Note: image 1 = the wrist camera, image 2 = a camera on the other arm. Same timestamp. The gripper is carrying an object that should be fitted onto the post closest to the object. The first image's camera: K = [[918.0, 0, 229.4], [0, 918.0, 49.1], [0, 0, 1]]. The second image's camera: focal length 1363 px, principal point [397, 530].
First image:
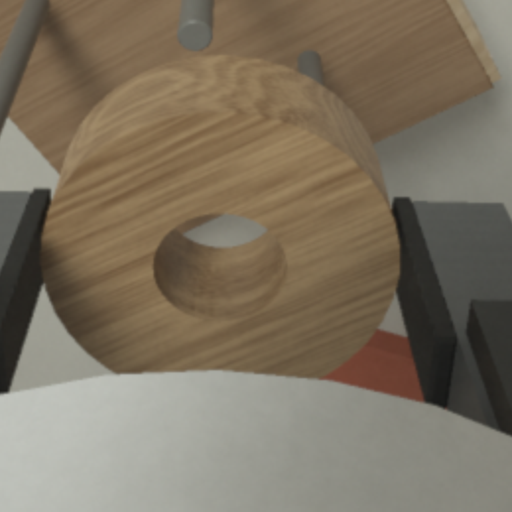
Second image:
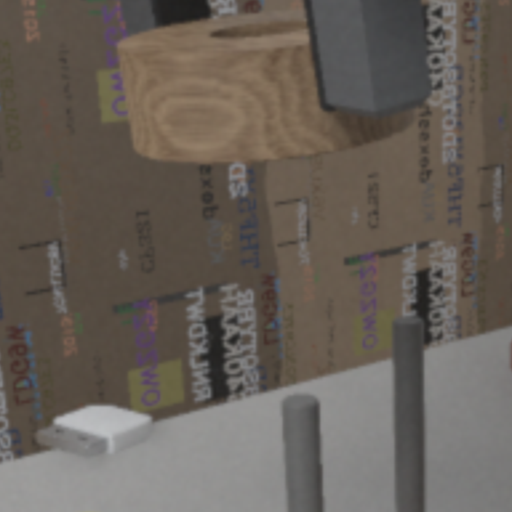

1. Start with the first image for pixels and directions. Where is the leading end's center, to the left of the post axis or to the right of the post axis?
right

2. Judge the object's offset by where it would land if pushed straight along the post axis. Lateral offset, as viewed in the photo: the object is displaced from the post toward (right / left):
Right

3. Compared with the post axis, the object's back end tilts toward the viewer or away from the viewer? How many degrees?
5° toward

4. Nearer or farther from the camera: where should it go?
nearer

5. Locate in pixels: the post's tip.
[194, 36]

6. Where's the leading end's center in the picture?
[222, 198]

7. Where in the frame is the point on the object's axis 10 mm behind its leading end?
[220, 242]

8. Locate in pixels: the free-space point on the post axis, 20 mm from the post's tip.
[189, 97]

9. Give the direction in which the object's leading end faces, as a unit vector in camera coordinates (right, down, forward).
[0.01, -0.43, 0.90]

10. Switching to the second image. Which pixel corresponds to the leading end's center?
[276, 130]

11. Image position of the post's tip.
[300, 399]

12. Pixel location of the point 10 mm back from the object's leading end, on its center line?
[267, 65]

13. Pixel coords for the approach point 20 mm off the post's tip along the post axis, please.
[294, 283]

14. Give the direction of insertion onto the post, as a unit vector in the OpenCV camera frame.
[0.02, 0.91, 0.42]

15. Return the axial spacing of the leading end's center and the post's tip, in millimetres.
44

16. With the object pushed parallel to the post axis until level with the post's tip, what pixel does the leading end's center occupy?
[289, 389]

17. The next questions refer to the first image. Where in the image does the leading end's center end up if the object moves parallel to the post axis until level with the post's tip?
[226, 44]

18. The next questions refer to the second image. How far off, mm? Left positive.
2 mm

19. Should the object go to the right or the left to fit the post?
It should go to the right.
